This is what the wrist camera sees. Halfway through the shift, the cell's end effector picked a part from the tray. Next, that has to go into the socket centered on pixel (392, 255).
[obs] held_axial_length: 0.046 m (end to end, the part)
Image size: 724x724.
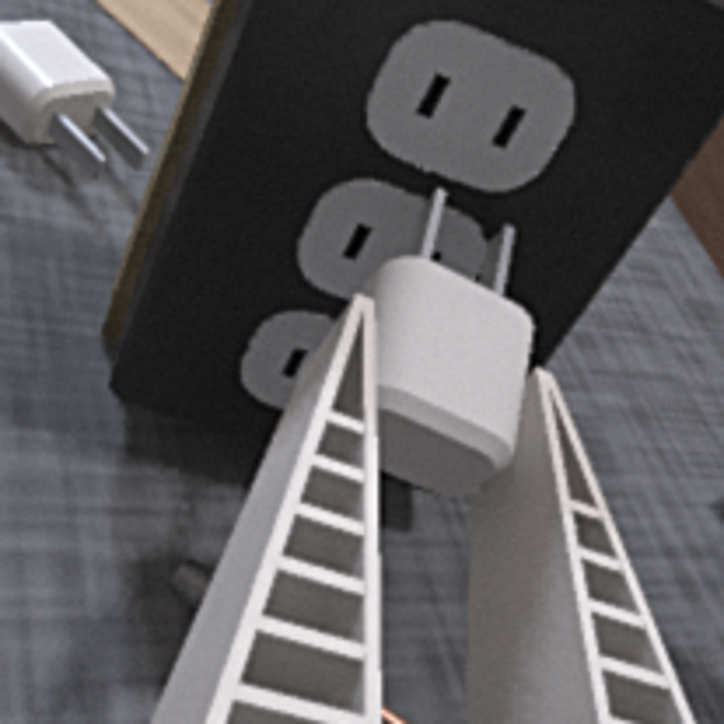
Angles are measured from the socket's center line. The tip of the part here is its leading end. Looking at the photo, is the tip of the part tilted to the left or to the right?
To the right.
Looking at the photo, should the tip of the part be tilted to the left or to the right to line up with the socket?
To the left.
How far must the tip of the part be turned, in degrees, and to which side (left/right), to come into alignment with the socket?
12 degrees, left
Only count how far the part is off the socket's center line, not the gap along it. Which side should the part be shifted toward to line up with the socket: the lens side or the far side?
the far side
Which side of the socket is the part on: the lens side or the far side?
the lens side
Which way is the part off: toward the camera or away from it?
Toward the camera, 7.6 mm.
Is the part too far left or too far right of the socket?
right
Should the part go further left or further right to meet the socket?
left
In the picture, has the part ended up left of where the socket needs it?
No
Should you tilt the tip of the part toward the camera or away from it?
away
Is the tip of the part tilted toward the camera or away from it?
toward
